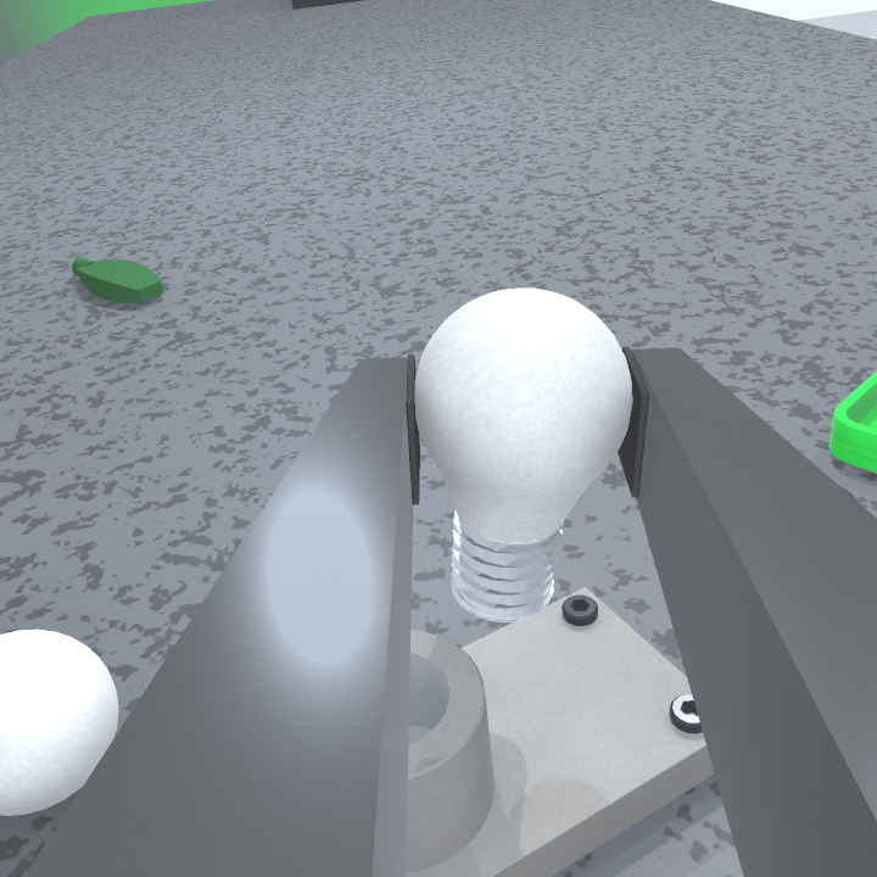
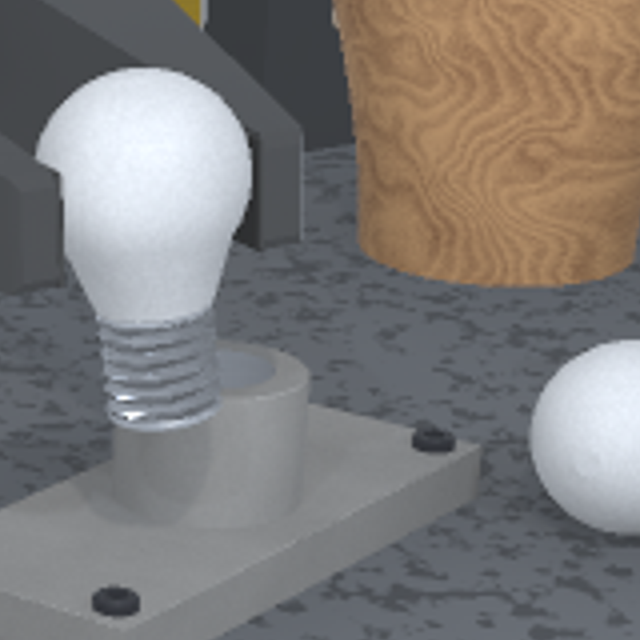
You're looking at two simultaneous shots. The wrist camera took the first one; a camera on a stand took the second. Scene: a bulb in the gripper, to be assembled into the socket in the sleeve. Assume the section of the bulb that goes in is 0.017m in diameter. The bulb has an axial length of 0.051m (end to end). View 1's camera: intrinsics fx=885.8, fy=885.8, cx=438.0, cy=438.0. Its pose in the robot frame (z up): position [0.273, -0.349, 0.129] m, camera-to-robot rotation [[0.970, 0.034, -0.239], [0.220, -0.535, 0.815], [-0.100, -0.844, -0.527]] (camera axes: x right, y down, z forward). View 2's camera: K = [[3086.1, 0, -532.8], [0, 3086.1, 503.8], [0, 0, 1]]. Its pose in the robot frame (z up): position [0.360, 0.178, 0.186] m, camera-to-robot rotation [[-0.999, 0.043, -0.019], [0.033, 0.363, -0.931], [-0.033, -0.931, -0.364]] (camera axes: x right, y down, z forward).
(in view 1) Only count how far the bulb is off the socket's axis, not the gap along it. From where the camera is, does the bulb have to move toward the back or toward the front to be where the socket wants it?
front
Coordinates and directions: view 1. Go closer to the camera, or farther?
Closer.
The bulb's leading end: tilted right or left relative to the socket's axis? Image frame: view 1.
left
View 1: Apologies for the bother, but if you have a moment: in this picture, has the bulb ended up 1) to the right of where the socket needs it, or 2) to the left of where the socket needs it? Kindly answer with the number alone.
1
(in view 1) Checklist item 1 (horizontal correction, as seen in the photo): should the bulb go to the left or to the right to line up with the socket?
Left
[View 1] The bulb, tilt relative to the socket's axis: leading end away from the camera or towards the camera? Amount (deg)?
2° away
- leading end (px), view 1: (500, 588)
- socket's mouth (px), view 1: (386, 697)
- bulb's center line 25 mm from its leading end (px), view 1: (514, 461)
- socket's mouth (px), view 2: (213, 368)
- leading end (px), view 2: (165, 410)
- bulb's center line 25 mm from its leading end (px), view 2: (148, 249)
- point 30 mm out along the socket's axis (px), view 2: (224, 178)
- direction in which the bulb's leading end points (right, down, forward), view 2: [0.18, 0.91, 0.37]
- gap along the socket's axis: 2 mm
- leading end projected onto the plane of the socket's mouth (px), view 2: (164, 422)
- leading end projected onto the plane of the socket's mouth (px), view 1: (501, 597)
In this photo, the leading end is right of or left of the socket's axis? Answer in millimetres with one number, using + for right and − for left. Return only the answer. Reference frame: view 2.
-7
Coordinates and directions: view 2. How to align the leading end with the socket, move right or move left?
right
